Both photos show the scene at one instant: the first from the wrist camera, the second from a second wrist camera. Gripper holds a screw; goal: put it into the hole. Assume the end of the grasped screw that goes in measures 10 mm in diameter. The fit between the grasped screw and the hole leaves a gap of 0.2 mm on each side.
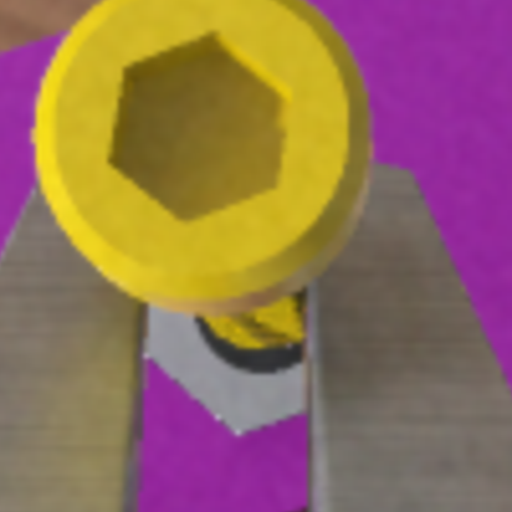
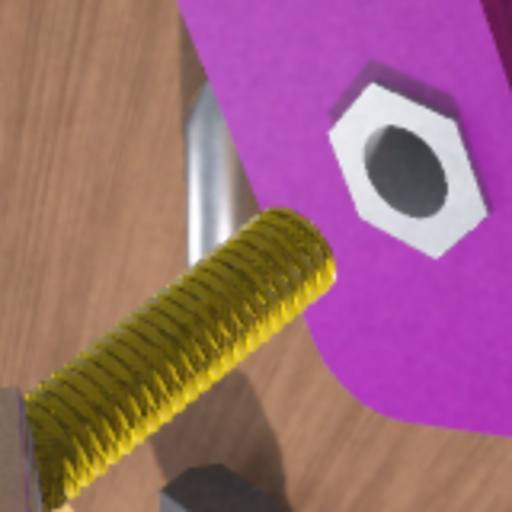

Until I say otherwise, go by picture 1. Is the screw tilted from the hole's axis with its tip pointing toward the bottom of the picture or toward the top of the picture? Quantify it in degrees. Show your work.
Tip at (264, 278)
50 mm back along its center line: (210, 150)
If it were straight, that would be at (282, 149)
The difference has a component of 0.4 px toward the bottom of the picture
At about 20.65 px/mm, that's 0.4 / 20.65 = 0.0 mm
Its back end leans asin(0.0 / 50) = 0° that way
So: 0°
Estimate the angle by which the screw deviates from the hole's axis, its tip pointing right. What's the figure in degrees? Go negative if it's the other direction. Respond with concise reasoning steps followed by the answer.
Tip at (264, 278)
50 mm back along its center line: (210, 150)
If it were straight, that would be at (282, 149)
The difference has a component of 72.2 px left
At about 20.9 px/mm, that's 72.2 / 20.9 = 3.5 mm
Its back end leans asin(3.5 / 50) = 4° that way, so its tip points right
So: +4
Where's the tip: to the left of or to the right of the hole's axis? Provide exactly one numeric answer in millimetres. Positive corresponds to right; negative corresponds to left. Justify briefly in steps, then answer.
Tip at (264, 278), hole at (262, 304)
Gap along the axis ≈ 15.6 mm
Pushed straight in, it lands at (261, 304)
Its miss has a component of 1.2 px left
Scale that way ≈ 13.3 px/mm
Offset = 1.2 / 13.3 = 0.1 mm
So: -0.1
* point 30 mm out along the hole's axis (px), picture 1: (270, 250)
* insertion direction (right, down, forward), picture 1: [0.01, 0.26, 0.97]
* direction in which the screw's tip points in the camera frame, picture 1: [0.08, 0.26, 0.96]
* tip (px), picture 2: (298, 247)
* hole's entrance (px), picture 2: (404, 172)
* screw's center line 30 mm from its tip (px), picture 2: (69, 429)
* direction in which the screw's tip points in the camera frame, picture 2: [0.75, -0.55, 0.38]
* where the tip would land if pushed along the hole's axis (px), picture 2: (404, 173)
